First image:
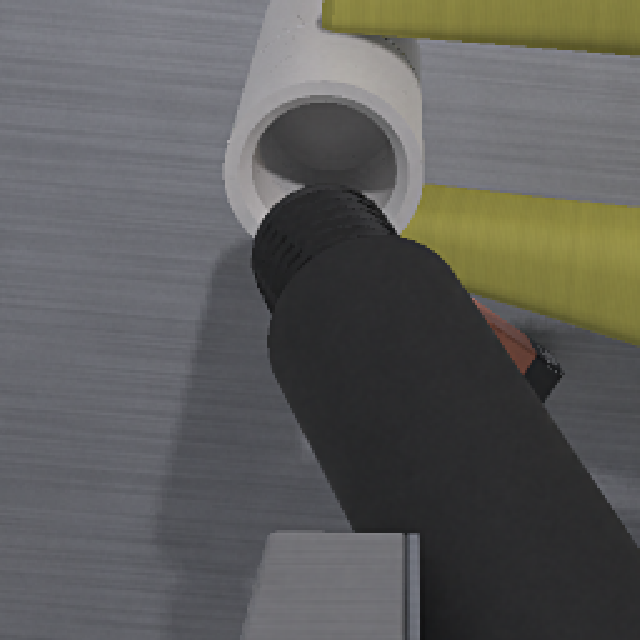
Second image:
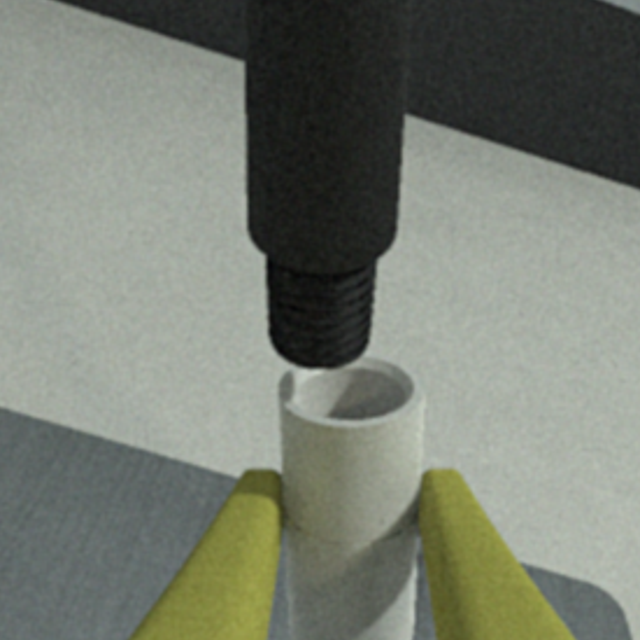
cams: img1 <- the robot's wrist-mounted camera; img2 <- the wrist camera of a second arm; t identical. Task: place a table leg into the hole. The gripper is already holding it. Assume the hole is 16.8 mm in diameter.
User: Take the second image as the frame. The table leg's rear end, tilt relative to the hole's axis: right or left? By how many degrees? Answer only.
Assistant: right, 2°
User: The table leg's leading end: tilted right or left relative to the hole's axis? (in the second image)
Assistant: left
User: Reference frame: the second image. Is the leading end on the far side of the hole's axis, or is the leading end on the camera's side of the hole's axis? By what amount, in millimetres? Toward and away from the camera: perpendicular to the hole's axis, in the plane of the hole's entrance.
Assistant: 0 mm
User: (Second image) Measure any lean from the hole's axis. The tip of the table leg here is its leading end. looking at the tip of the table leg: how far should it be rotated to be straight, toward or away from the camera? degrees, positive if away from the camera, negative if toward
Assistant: -16°
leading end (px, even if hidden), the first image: [320, 246]
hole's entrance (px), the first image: [324, 174]
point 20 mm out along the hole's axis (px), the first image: [314, 252]
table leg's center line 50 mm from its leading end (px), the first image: [464, 492]
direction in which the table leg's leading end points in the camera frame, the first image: [-0.29, -0.27, 0.92]
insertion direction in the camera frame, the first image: [-0.01, -0.31, 0.95]
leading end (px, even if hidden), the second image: [319, 336]
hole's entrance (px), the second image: [351, 386]
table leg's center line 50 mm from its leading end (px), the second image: [327, 8]
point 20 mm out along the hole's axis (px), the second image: [351, 267]
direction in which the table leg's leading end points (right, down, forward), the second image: [-0.04, 0.69, 0.72]
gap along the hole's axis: 9 mm
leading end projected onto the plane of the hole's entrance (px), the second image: [320, 386]
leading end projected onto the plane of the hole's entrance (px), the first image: [324, 212]
